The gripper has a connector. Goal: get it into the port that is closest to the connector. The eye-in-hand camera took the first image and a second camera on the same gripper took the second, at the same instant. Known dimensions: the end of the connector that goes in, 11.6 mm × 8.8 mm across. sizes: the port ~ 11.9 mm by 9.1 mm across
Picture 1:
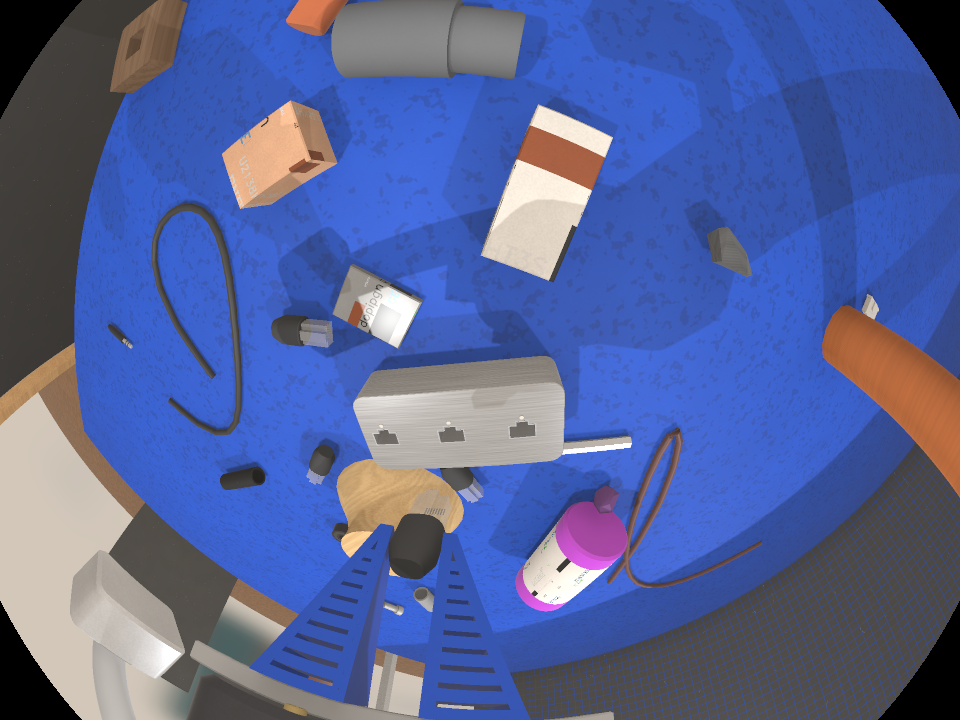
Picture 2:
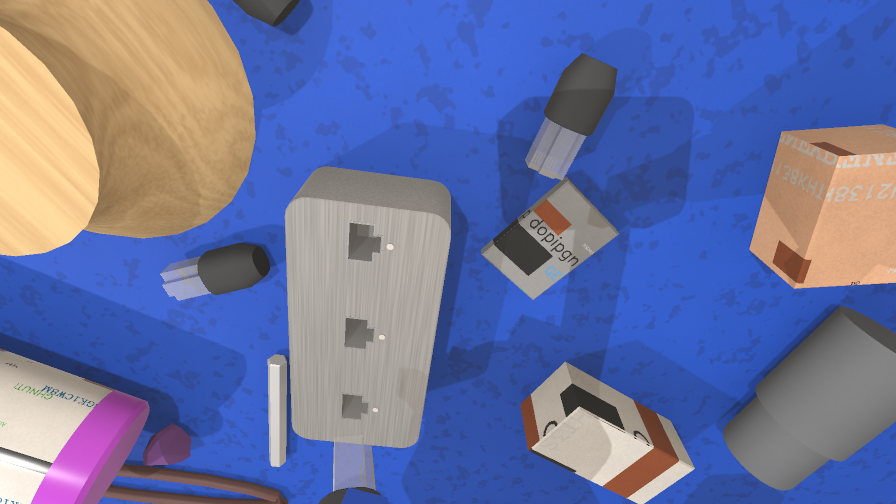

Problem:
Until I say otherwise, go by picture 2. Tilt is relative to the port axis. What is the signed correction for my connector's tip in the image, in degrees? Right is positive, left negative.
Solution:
11.5°
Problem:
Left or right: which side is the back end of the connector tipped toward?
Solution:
Right
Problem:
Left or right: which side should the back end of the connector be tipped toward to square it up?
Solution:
Left
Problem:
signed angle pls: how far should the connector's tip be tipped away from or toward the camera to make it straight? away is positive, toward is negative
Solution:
-6.1°
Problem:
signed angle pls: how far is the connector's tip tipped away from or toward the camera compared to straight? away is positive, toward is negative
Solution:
+6.1°
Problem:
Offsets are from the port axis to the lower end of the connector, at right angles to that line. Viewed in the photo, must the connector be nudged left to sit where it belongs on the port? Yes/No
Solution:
Yes
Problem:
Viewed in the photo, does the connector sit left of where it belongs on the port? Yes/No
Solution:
No
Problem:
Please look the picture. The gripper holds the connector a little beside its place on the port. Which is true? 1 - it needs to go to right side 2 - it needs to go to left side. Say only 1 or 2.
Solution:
2
